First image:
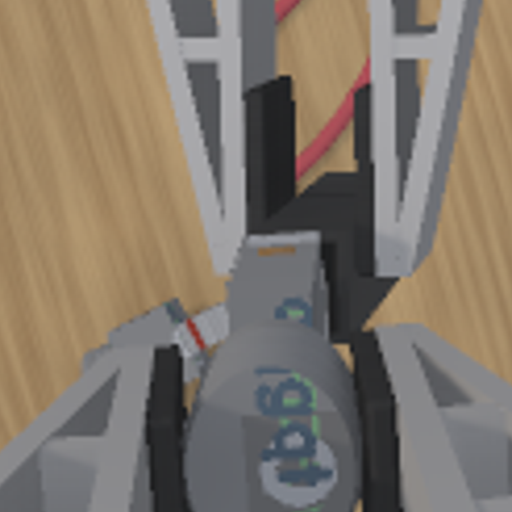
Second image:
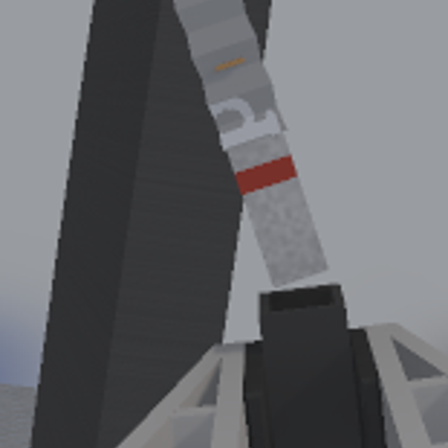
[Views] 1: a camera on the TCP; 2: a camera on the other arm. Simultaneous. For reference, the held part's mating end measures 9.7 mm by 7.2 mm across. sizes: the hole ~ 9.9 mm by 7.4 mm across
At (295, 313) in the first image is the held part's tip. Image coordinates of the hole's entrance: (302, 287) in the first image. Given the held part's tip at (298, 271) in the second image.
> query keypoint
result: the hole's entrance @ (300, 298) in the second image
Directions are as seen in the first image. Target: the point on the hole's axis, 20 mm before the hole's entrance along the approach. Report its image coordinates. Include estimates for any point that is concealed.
(258, 333)

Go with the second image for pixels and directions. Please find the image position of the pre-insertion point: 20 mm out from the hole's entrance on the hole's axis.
(281, 140)

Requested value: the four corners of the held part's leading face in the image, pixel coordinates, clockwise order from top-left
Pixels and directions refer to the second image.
(270, 272), (320, 255), (327, 270), (275, 288)

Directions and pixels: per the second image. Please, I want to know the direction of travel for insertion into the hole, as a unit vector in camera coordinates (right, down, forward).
[0.13, 0.99, -0.05]

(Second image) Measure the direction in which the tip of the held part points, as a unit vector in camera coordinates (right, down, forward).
[0.32, 0.95, -0.02]

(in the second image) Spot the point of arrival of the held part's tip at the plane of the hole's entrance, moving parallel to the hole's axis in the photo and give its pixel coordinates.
(301, 295)

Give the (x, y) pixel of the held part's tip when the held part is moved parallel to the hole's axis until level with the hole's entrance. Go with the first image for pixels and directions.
(301, 306)

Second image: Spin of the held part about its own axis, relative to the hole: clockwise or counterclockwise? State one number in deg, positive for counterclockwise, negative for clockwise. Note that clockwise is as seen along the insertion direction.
+3

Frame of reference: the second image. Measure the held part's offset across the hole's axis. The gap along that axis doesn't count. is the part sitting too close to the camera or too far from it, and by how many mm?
too far from the camera, 2.2 mm

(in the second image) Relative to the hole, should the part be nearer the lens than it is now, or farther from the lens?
Nearer

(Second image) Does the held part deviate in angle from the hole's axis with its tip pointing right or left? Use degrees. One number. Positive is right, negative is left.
+11

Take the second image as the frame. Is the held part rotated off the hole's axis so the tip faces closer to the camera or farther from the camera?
farther

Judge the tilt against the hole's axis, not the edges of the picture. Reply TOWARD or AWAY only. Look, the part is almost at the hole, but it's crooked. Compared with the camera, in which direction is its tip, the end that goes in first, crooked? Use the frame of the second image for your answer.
AWAY

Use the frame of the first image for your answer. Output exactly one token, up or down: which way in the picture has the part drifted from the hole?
down

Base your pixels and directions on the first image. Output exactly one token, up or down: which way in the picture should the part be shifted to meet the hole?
up
